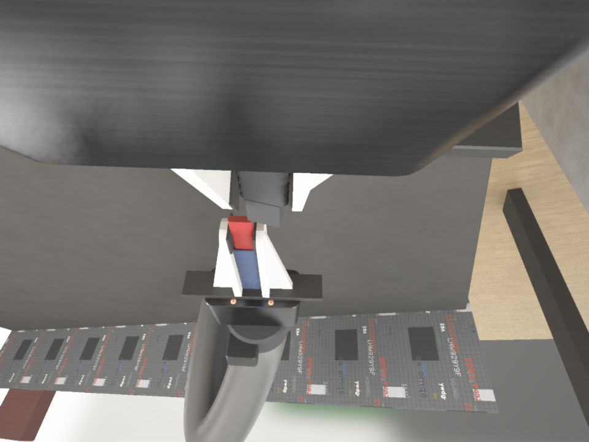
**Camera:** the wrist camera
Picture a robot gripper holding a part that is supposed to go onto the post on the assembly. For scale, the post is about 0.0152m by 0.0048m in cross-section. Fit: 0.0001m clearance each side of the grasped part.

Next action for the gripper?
Turn the part 13° counterclockwise, as seen from its back end. Move the part 16 mm left and 3 mm farther from the camera. Then guide it straight on.

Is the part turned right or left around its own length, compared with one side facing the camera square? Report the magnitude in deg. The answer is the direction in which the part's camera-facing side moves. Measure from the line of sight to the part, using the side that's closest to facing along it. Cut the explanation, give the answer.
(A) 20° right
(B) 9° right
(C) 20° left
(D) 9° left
C

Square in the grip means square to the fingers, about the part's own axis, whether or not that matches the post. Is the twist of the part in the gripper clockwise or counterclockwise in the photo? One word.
clockwise
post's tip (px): (239, 219)
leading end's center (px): (266, 217)
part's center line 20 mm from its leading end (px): (264, 197)
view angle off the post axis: 34°
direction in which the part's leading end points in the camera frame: [-0.03, 0.56, 0.83]
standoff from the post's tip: 2 mm
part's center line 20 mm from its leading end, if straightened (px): (264, 197)
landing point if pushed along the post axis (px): (266, 219)
